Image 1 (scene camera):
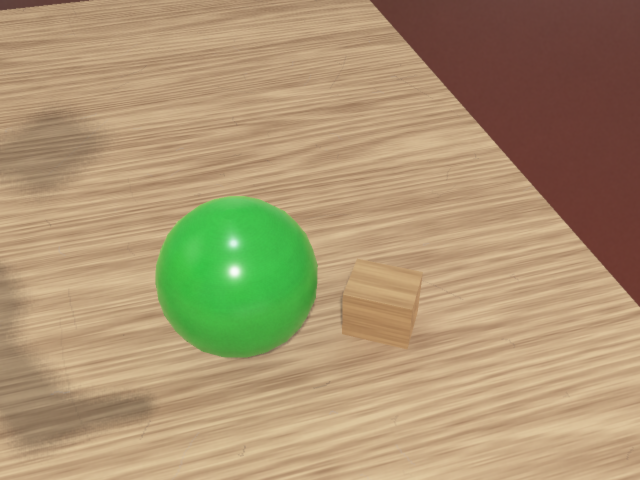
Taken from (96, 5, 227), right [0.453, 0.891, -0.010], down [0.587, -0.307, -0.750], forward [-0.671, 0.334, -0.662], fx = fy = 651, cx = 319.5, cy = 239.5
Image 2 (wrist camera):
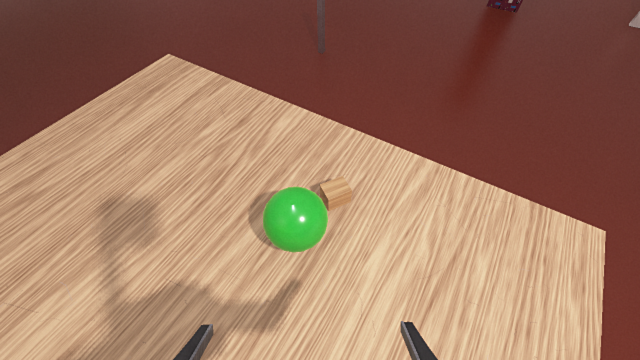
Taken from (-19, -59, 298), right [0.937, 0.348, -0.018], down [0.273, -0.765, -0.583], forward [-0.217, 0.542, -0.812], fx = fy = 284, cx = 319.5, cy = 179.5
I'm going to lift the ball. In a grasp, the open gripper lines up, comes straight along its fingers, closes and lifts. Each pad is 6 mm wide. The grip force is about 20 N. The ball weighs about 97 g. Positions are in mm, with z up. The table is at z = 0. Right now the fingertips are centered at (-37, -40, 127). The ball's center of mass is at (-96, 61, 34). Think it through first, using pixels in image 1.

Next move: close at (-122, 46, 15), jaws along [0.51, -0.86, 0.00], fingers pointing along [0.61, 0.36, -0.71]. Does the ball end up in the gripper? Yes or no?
Open fingertips: (109, 354) and (255, 220)
Their height above the table: 15 mm
Way in: clear.
The fingers overlap it by 4 mm from their tips.
They meet a corner or a slope.
That's too steep for friction to hold.
Answer: No
